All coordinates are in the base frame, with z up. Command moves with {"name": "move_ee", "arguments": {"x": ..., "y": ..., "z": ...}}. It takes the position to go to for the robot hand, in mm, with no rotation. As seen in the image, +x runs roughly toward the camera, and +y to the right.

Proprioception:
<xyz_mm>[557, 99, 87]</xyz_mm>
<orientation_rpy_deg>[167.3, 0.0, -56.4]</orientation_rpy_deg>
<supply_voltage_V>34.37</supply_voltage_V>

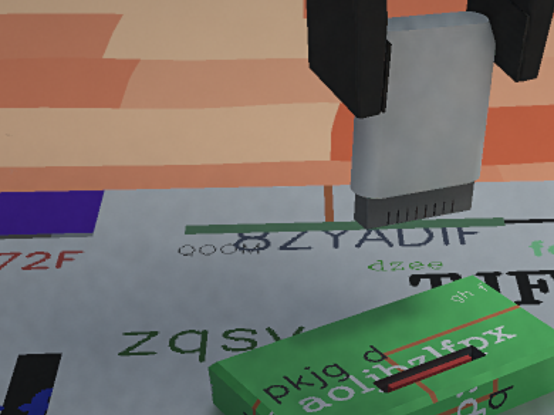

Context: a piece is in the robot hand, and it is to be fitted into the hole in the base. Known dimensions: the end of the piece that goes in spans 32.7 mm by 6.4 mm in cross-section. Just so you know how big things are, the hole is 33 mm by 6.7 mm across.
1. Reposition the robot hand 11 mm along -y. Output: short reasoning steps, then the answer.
Now at [557, 99, 87]
Move by [0, -11, 0]
x: 557 + 0 = 557
y: 99 - 11 = 88
z: 87 + 0 = 87
=> {"name": "move_ee", "arguments": {"x": 557, "y": 88, "z": 87}}
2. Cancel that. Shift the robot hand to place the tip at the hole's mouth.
{"name": "move_ee", "arguments": {"x": 574, "y": 103, "z": 51}}
